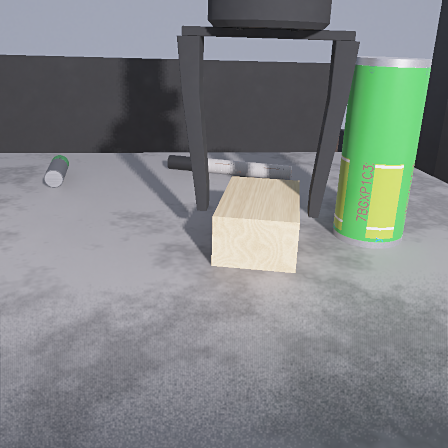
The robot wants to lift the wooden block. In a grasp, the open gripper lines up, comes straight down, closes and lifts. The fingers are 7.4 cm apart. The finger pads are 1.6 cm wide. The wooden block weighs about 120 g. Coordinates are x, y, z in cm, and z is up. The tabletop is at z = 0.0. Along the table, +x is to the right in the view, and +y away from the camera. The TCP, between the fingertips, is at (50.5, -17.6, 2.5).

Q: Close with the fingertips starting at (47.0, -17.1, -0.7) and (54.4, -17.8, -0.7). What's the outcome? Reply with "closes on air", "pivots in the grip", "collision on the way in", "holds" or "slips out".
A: collision on the way in
